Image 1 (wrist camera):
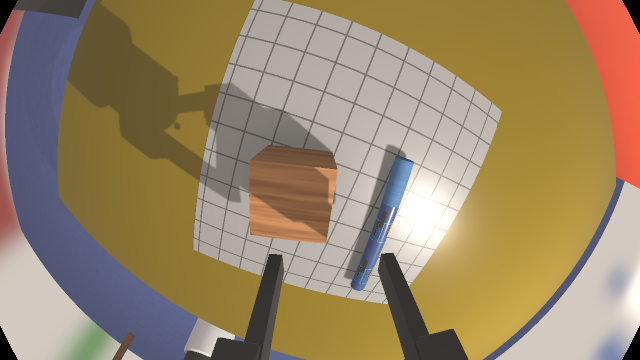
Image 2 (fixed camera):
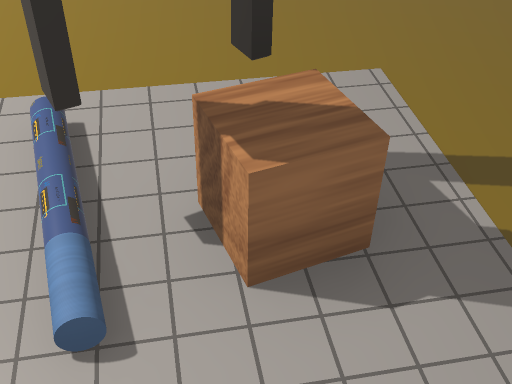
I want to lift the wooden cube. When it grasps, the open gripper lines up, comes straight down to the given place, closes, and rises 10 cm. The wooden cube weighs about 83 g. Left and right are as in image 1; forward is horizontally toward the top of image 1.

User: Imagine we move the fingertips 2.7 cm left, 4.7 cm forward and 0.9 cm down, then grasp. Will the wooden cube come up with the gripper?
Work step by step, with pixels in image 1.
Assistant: Open fingertips: [239, 196] and [343, 197]
Their height above the table: 4.5 cm
Way in: clear.
The fingers overlap it by 0.6 cm from their tips.
Width at the pads: 5.3 cm
Once gripped, the pads press on it about 5° from head-on.
Weight: about 83 g
Center of mass: [294, 189], 0.3 cm horizontally from the middle of where it's gripped
The pads can hold that.
Answer: Yes
